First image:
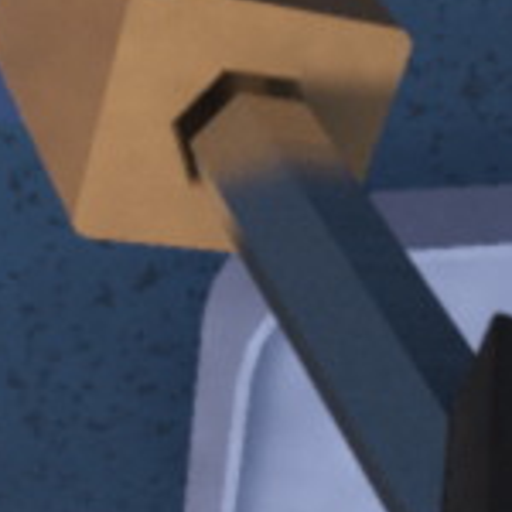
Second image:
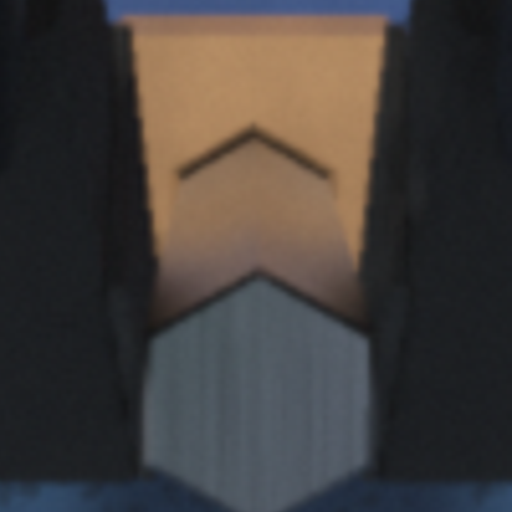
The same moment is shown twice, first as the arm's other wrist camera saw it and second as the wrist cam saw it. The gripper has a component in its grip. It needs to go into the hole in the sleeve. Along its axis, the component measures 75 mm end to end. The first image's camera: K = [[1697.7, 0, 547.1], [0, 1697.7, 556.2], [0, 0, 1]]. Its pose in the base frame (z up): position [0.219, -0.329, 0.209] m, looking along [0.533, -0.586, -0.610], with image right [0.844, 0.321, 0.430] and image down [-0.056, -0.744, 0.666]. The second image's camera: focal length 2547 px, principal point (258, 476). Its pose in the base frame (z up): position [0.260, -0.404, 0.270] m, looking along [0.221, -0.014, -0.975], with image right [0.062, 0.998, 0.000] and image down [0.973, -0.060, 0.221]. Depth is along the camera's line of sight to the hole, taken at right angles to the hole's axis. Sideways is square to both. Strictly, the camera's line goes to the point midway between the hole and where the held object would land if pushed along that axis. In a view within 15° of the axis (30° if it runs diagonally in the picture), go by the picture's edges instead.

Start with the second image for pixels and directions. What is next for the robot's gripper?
It's lined up and straight, so push it straight in.
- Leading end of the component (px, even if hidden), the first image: (254, 149)
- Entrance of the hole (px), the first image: (243, 133)
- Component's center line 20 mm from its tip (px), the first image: (325, 263)
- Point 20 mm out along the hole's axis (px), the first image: (314, 246)
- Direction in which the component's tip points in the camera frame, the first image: [-0.43, -0.66, 0.62]
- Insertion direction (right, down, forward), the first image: [-0.43, -0.67, 0.61]
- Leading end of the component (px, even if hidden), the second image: (254, 223)
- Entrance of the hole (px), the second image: (253, 218)
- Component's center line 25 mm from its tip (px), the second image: (255, 266)
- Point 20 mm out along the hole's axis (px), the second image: (253, 252)
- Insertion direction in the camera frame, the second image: [0.00, -0.22, 0.98]
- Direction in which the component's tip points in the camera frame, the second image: [-0.01, -0.22, 0.98]
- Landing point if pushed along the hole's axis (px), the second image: (254, 218)
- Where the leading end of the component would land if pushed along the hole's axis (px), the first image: (243, 133)
